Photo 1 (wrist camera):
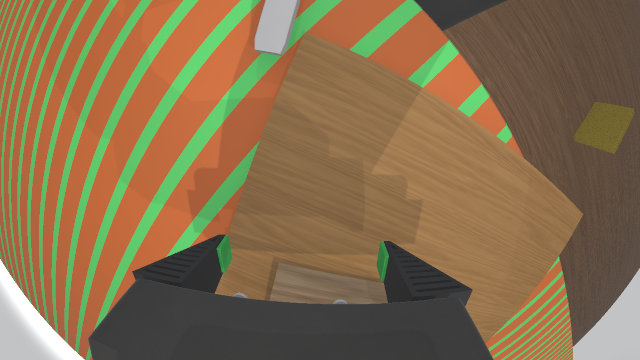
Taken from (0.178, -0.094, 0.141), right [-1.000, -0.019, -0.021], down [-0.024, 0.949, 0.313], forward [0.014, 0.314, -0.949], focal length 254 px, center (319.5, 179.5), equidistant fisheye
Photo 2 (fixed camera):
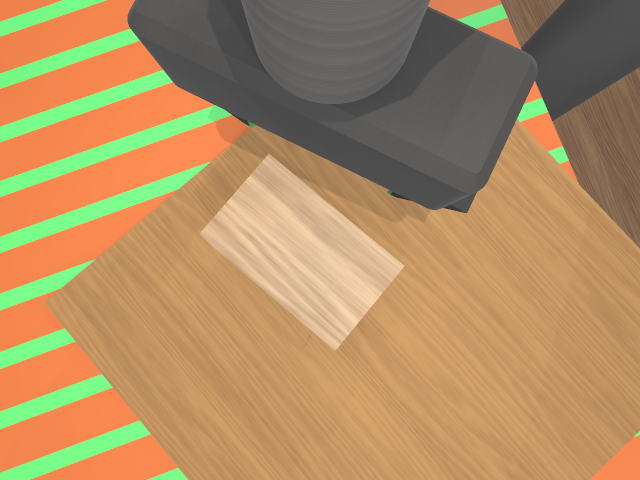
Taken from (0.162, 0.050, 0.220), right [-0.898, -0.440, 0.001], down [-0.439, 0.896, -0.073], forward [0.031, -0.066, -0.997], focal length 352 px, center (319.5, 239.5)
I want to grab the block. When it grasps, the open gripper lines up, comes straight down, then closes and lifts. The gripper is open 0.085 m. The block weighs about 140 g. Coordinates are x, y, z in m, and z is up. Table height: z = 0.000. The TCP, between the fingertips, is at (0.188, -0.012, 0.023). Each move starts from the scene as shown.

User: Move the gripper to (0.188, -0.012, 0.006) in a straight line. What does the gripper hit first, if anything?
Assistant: Nothing

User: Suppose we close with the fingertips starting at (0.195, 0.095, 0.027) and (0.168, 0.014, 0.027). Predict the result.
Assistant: It's held firmly, and lifts cleanly.

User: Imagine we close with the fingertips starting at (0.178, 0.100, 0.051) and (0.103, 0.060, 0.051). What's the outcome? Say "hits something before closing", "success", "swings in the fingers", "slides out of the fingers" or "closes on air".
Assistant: slides out of the fingers
